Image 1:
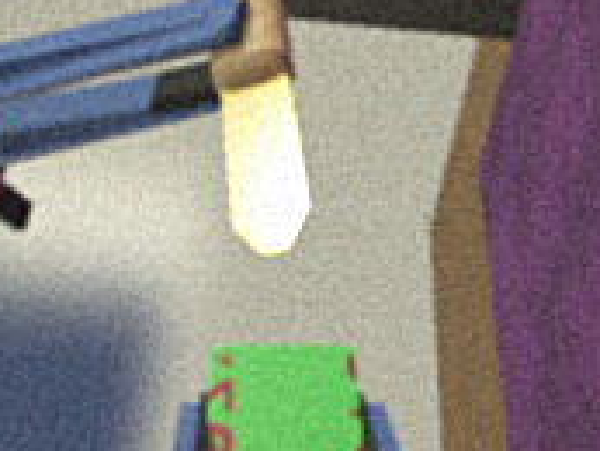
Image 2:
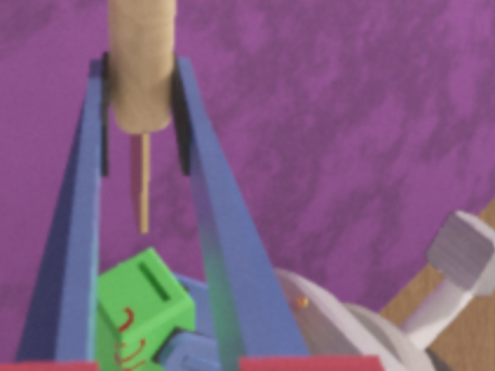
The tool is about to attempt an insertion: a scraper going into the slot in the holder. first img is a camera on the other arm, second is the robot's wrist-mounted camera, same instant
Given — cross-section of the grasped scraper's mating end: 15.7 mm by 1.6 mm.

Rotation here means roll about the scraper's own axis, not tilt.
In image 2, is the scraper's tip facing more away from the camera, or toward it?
Away

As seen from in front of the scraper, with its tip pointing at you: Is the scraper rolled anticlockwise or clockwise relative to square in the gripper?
Clockwise

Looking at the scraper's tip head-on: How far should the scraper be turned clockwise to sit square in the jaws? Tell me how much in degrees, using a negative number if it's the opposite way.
-11.5

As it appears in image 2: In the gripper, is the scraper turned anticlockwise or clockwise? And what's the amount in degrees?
11.5° anticlockwise
